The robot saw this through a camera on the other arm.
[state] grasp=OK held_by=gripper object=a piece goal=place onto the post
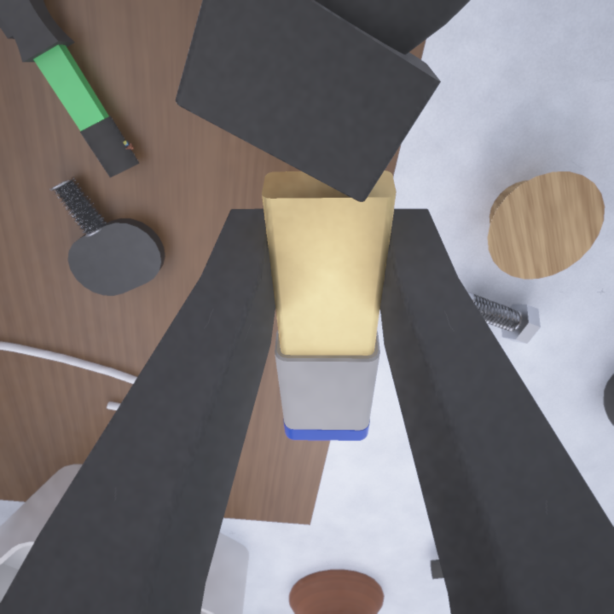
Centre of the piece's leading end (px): (281, 139)
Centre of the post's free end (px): (328, 183)
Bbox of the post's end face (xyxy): [260, 170, 397, 198]
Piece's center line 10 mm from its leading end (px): (309, 78)
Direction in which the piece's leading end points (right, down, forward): [-0.45, 0.68, 0.58]
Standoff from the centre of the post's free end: 8.9 mm
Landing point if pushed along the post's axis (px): (285, 188)
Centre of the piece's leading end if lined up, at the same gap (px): (329, 135)
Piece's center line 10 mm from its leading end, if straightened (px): (276, 72)
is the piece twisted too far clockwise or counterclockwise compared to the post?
clockwise
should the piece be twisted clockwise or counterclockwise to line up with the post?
counterclockwise
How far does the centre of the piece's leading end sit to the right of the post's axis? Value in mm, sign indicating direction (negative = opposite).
-7.8
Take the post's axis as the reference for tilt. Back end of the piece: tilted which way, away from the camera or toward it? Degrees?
Away from the camera, 5°
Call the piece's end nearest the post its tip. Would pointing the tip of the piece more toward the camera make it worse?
Yes
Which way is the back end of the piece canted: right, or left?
It's canted right.
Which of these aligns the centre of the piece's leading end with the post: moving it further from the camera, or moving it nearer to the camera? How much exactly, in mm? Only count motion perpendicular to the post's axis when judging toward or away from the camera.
Further, 1.1 mm
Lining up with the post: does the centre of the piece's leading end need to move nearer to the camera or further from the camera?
Further
